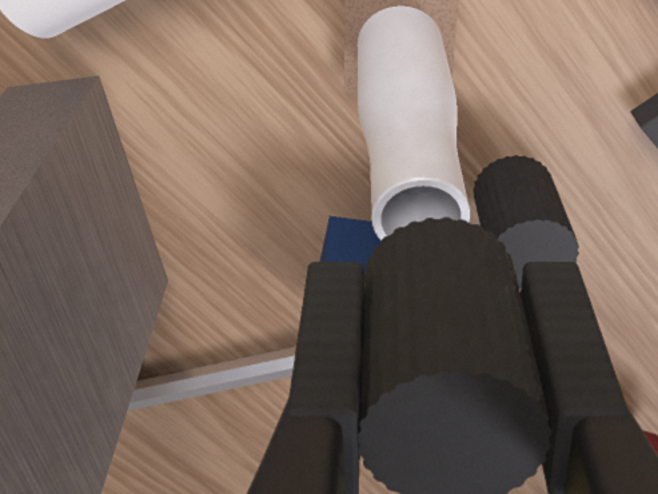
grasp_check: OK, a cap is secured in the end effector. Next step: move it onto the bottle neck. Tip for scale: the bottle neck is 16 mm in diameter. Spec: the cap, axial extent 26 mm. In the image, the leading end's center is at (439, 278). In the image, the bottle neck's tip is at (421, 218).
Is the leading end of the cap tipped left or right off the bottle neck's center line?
right
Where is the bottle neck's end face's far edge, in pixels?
(426, 255)
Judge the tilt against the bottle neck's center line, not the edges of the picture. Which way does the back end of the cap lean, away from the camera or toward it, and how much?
Toward the camera, 2 degrees.
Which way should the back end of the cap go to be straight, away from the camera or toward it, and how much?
Away from the camera, 2 degrees.
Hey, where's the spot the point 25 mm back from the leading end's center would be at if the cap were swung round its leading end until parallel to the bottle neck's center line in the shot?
(462, 442)
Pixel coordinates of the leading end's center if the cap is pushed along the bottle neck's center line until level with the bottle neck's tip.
(431, 223)
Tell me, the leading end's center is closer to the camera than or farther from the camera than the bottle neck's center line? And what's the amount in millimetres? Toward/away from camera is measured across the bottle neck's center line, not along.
farther, 1.3 mm
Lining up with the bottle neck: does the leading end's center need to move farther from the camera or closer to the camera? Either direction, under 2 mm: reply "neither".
neither
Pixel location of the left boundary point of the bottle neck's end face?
(372, 224)
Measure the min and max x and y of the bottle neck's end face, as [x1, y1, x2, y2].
[372, 178, 470, 255]
